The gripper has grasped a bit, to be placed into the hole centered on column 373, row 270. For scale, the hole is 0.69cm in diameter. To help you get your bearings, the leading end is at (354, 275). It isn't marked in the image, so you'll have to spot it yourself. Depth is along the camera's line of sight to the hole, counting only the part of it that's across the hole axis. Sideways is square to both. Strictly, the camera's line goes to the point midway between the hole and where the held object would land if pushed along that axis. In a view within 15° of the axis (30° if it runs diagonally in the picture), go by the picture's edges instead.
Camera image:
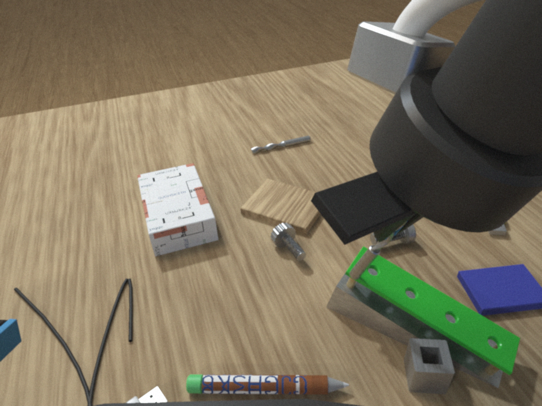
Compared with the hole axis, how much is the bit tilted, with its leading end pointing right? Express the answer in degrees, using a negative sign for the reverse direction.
-7
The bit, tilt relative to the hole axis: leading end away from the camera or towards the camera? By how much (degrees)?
0°
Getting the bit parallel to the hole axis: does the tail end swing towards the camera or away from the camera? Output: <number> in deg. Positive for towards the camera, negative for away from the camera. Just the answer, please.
0
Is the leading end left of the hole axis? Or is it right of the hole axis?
Left
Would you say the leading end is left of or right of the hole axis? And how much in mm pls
Left, 8.8 mm
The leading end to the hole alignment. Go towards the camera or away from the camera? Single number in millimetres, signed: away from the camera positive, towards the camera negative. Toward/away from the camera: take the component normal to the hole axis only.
11.7
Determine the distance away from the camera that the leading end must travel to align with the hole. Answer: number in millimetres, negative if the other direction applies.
11.7
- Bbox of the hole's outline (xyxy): [368, 265, 379, 274]
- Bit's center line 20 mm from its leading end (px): (368, 257)
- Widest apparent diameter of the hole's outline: 11 px
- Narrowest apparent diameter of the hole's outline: 8 px
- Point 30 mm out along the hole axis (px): (391, 239)
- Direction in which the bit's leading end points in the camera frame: [-0.27, 0.62, 0.74]
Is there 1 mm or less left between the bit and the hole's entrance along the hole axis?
Yes
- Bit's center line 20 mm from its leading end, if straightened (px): (364, 255)
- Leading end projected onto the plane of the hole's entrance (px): (353, 275)
